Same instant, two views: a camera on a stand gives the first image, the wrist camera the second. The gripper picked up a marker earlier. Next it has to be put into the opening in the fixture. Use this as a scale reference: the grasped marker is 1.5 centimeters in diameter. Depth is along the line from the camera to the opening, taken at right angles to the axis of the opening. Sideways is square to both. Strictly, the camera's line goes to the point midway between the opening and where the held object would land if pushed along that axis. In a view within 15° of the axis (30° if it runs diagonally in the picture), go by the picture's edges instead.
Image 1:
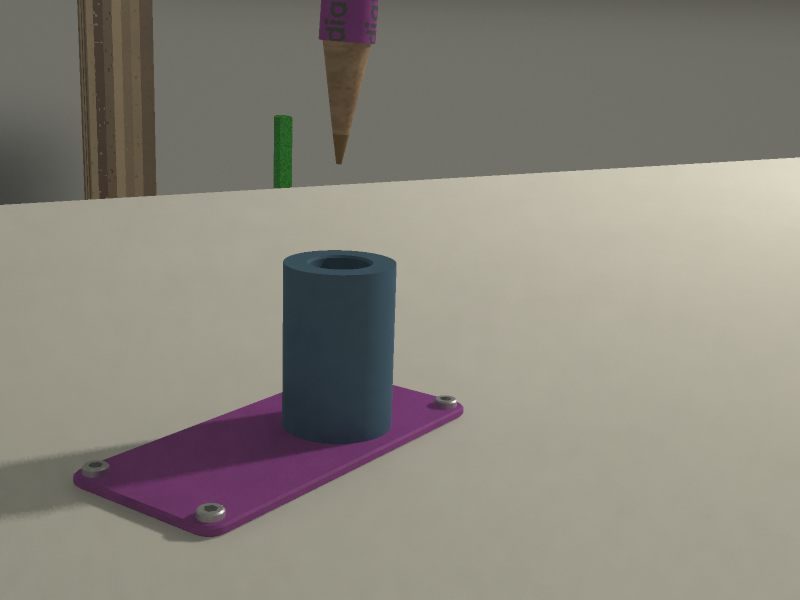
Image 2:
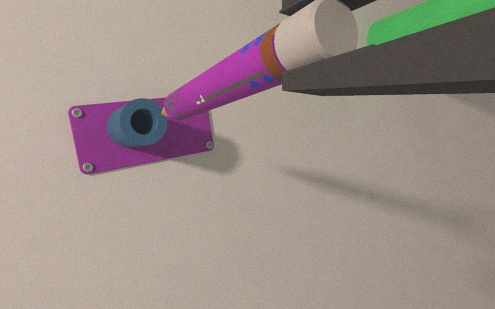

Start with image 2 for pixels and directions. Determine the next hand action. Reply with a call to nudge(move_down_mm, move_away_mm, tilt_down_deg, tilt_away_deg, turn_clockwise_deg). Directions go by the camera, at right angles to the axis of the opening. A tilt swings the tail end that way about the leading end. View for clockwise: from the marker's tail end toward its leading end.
nudge(0.8, -3.6, 2, 2, 0)
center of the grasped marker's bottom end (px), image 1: [338, 164]
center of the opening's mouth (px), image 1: [340, 262]
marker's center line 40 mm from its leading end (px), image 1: [349, 11]
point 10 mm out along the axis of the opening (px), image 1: [340, 226]
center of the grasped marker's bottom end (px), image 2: [161, 114]
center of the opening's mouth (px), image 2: [144, 121]
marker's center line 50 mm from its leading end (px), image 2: [190, 100]
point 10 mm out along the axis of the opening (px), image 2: [148, 120]
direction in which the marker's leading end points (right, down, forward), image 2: [-0.49, 0.02, 0.87]
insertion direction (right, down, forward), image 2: [-0.54, 0.01, 0.84]
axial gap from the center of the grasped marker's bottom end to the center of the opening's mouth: 28 mm
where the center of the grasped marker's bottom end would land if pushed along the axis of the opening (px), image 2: [148, 118]
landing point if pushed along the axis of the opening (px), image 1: [336, 264]
